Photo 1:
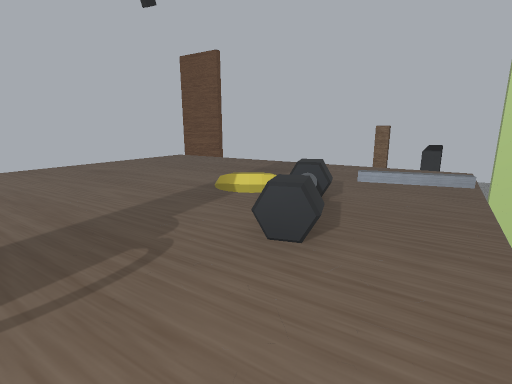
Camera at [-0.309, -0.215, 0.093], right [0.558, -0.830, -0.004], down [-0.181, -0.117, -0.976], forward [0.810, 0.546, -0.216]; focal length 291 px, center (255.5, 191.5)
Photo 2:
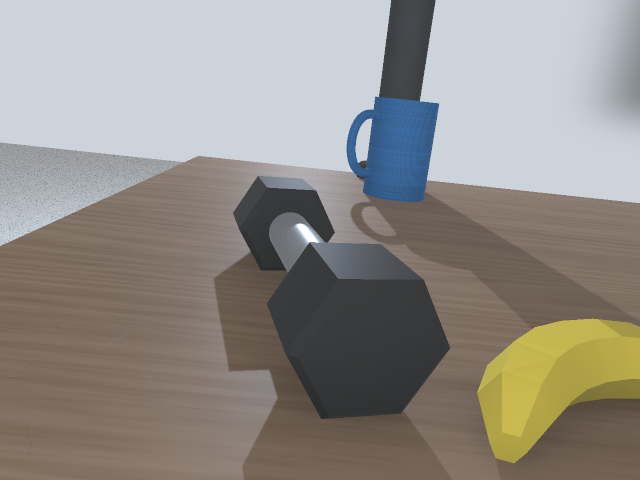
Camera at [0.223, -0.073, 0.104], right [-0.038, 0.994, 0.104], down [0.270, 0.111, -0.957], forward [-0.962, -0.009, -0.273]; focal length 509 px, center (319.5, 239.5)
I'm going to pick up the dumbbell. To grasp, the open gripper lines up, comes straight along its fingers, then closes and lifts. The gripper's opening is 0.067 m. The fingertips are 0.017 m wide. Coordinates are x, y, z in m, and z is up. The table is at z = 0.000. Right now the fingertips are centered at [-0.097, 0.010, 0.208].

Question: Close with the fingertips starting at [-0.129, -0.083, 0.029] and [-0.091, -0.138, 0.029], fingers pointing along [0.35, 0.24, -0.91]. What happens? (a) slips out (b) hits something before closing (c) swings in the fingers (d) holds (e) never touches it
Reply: a
